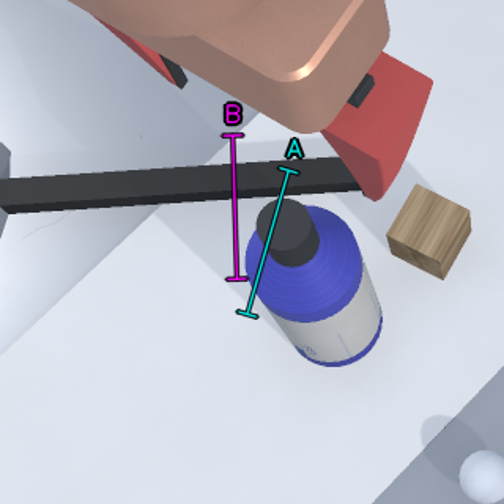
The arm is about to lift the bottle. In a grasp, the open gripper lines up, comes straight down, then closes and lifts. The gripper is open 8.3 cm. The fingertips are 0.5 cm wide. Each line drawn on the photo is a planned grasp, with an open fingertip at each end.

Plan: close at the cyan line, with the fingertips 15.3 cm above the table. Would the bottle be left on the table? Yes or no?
Yes
